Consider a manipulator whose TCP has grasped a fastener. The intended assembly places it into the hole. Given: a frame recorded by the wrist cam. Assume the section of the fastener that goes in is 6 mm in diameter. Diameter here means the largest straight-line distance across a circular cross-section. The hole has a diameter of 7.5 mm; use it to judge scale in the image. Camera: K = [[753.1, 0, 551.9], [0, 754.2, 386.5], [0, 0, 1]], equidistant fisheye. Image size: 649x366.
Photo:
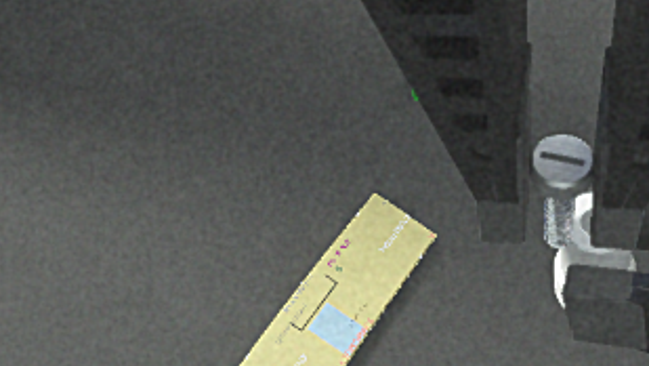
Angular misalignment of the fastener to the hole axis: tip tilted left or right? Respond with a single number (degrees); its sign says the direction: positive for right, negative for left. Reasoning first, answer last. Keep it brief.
Tip at (558, 236)
20 mm back along its center line: (561, 183)
If it were straight, that would be at (556, 175)
The difference has a component of 4.5 px right
At about 5.49 px/mm, that's 4.5 / 5.49 = 0.8 mm
Its tail end leans asin(0.8 / 20) = 2° that way, so its tip points left
So: -2
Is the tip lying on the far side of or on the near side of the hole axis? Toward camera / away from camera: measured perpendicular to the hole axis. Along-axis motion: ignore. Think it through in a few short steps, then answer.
Tip at (558, 236), hole at (597, 220)
Gap along the axis ≈ 1.5 mm
Pushed straight in, it lands at (558, 240)
Its miss has a component of 20.7 px to the near side
Scale that way ≈ 3.9 px/mm
Offset = 20.7 / 3.9 = 5.3 mm
So: near side
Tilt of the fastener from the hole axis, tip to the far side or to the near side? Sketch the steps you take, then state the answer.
If it were straight, the fastener would be seen about 35° from end-on
It's seen about 29° from end-on
Its tail end leans 35 - 29 = 6° to the near side, so its tip points to the far side
So: far side
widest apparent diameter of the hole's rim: 36 px
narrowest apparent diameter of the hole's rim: 29 px
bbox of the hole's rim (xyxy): [580, 206, 615, 235]
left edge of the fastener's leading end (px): (544, 235)
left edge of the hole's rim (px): (579, 220)
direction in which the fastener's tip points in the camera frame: [-0.02, 0.31, 0.95]
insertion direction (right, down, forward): [0.02, 0.39, 0.92]
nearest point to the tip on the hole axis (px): (597, 216)
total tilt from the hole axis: 6 degrees
